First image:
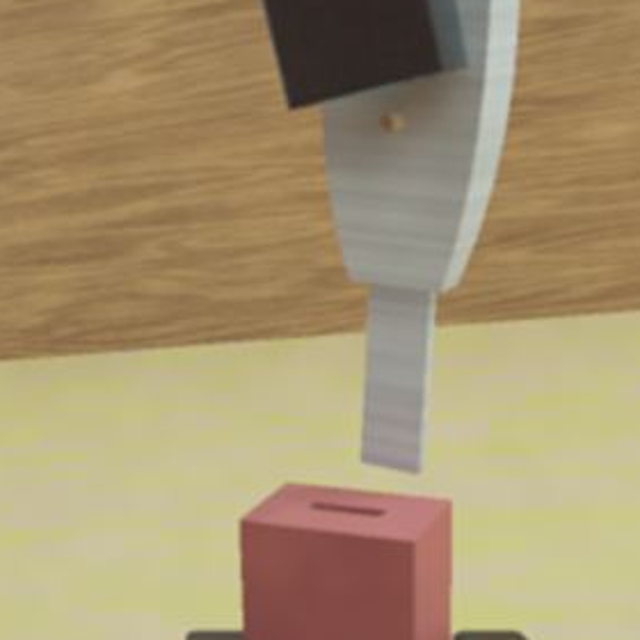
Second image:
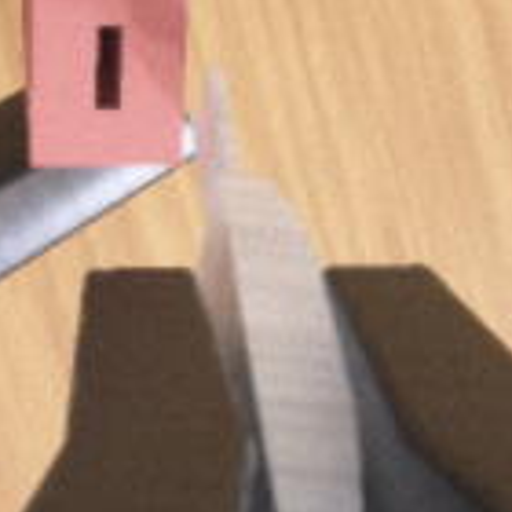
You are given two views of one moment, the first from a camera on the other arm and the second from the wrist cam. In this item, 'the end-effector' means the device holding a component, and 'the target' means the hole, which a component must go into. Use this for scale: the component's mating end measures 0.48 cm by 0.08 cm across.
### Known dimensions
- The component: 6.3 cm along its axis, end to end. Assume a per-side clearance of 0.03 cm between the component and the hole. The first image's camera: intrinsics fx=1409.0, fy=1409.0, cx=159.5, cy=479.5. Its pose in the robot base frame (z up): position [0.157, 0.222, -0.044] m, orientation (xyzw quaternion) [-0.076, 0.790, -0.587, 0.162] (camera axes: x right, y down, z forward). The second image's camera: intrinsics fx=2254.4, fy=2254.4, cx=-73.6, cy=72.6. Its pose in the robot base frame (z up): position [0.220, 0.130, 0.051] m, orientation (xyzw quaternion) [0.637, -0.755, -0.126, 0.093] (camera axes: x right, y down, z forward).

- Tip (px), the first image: (391, 467)
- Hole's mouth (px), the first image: (346, 509)
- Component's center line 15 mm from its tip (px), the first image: (403, 265)
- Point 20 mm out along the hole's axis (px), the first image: (343, 226)
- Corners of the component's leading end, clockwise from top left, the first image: (359, 463), (365, 460), (423, 472), (418, 476)
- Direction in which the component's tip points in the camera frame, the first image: [0.00, 0.94, 0.35]
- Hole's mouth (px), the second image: (108, 68)
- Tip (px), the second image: (206, 101)
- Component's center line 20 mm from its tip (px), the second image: (242, 300)
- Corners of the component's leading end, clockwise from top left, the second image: (207, 64), (222, 66), (206, 138), (192, 136)
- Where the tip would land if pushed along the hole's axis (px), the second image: (204, 90)
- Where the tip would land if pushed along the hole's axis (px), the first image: (391, 487)

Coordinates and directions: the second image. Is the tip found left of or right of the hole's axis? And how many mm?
5.2 mm right

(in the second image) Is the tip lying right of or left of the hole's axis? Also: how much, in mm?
5.2 mm right

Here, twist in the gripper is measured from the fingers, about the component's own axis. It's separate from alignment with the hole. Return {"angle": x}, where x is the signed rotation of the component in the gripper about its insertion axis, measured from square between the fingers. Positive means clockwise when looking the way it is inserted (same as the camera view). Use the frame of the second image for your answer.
{"angle": 8}

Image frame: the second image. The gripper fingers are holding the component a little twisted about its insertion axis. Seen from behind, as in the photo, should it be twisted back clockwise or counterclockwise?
Counterclockwise

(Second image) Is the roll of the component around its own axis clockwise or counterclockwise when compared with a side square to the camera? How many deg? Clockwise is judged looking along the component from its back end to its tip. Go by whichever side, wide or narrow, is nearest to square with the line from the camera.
20 degrees clockwise

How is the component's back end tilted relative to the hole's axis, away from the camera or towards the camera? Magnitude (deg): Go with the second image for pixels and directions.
4 degrees away

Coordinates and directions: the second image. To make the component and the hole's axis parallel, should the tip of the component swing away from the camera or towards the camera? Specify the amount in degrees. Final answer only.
4 degrees away

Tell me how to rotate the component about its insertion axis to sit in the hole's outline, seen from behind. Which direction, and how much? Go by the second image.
Counterclockwise, 8 degrees

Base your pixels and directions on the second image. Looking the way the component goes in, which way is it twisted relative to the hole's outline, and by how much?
Clockwise, 8°

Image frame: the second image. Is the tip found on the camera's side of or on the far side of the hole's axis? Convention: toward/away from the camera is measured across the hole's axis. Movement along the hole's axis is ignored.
Far side

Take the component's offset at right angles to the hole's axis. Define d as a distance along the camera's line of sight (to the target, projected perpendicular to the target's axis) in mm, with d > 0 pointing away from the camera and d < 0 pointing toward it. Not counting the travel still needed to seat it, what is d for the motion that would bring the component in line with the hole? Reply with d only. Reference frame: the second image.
-2.5

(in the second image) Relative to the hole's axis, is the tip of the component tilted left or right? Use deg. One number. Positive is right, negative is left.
1

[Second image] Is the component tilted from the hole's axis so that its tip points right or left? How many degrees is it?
1 degree right

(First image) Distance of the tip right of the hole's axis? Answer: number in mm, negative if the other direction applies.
3.2

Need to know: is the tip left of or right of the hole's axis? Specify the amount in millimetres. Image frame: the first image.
3.2 mm right

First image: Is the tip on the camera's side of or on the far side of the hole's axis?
Far side

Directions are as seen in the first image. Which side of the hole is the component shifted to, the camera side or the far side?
The far side, 4.8 mm.
